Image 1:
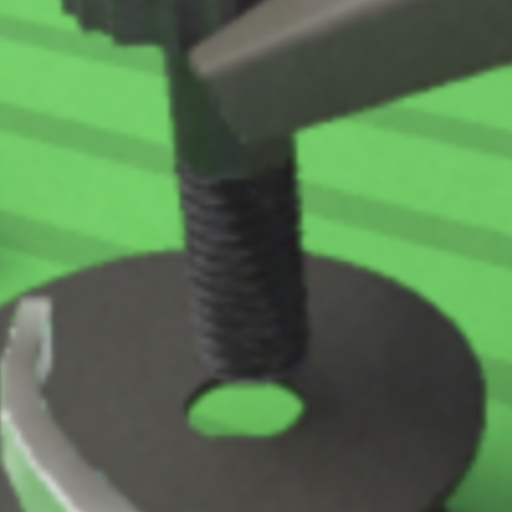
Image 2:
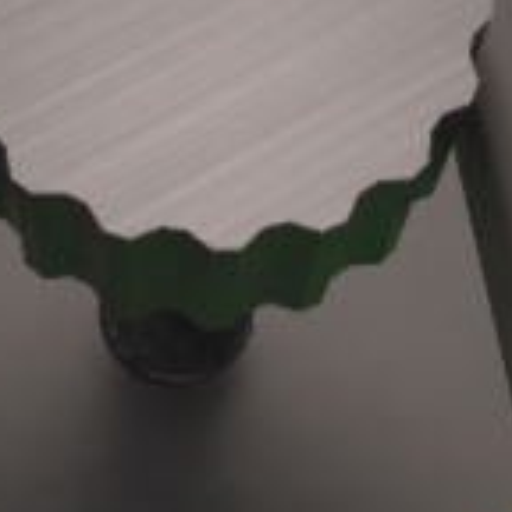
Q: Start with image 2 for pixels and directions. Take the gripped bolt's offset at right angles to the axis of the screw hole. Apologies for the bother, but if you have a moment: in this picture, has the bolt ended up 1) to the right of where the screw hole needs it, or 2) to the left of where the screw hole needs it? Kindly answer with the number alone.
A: 1

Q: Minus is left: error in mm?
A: 1 mm

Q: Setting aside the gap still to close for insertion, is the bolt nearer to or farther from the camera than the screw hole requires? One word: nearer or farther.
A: nearer

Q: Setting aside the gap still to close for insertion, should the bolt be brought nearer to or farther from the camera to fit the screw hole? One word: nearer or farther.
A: farther

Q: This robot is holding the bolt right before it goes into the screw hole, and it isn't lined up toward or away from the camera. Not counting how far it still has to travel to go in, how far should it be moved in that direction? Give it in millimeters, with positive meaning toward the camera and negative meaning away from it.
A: -2 mm
